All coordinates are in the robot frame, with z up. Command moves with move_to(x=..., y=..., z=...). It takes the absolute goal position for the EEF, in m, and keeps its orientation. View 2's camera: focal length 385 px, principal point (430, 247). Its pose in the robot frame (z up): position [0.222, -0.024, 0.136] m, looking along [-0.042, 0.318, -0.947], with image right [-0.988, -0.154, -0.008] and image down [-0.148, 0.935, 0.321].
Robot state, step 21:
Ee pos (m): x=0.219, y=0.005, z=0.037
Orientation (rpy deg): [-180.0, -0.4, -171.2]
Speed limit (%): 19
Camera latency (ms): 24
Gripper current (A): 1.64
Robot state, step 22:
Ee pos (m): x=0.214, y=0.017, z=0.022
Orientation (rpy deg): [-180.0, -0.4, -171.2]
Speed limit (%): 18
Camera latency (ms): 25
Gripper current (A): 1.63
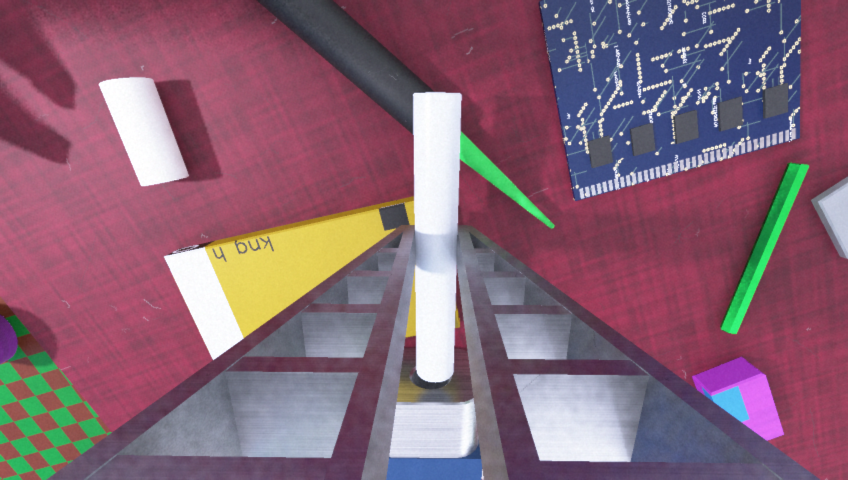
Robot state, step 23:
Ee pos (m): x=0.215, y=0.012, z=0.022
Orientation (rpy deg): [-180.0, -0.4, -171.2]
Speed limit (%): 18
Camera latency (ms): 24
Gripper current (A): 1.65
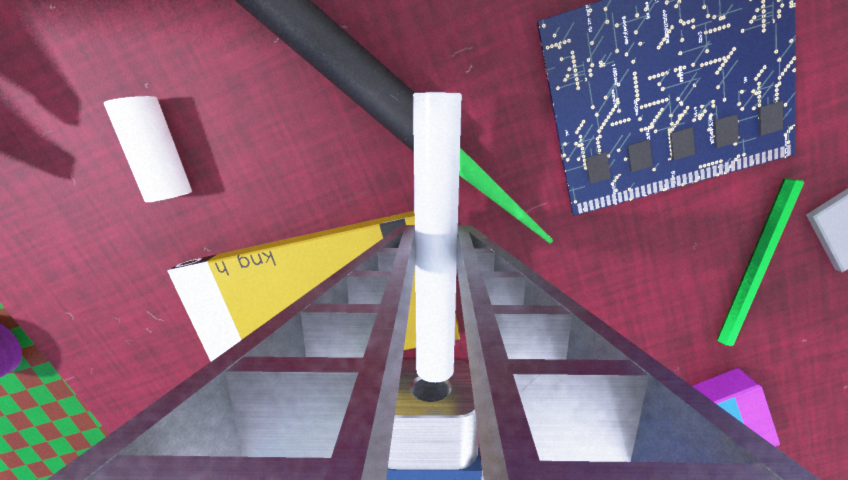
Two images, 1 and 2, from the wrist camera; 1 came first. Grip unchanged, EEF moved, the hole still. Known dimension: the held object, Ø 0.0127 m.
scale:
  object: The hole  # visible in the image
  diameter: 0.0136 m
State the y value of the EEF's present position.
0.012 m

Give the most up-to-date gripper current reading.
1.65 A

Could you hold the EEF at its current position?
move_to(x=0.215, y=0.012, z=0.022)
